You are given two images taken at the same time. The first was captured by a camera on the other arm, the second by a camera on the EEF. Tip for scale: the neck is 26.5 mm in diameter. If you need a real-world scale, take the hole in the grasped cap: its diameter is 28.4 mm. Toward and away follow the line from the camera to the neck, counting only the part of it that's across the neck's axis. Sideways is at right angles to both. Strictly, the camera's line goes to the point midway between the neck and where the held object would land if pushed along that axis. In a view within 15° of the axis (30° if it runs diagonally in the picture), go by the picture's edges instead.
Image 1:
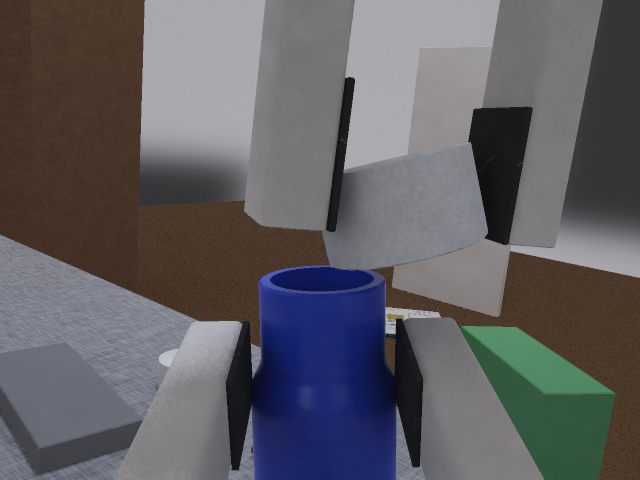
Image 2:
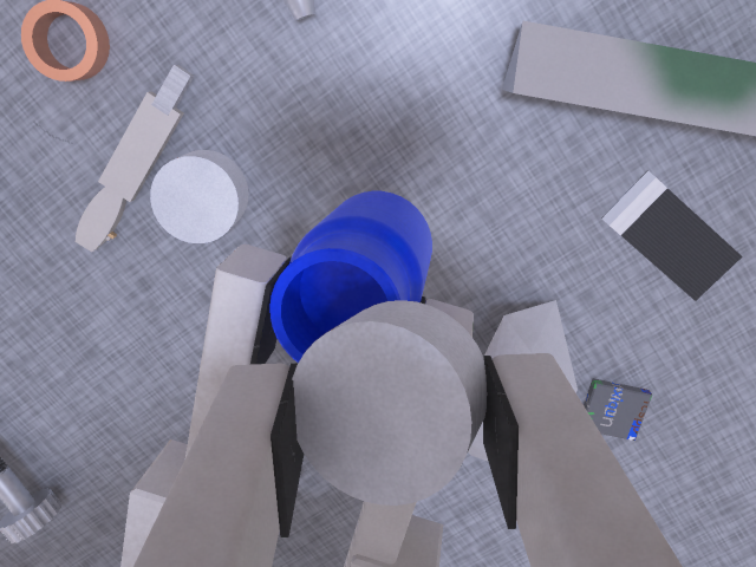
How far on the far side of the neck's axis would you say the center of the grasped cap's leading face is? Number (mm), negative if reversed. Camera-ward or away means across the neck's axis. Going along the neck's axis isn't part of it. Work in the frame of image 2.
+4

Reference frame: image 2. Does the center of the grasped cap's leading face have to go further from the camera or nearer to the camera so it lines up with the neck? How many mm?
nearer, 4 mm

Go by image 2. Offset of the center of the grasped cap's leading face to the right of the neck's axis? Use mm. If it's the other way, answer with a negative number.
+17

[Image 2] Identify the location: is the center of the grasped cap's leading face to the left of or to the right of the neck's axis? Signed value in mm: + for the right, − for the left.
+17

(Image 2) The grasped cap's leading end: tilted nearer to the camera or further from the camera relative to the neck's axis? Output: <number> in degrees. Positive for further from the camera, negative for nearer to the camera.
+1
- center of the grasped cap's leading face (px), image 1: (407, 247)
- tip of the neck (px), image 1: (322, 278)
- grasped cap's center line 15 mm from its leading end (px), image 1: (391, 172)
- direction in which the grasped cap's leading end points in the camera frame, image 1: [0.23, 0.96, 0.13]
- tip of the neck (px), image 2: (335, 315)
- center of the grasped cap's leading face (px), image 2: (406, 382)
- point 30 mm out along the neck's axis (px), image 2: (298, 376)
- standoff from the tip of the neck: 7 mm
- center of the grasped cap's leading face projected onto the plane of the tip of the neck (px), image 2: (409, 367)
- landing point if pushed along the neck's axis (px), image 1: (406, 283)
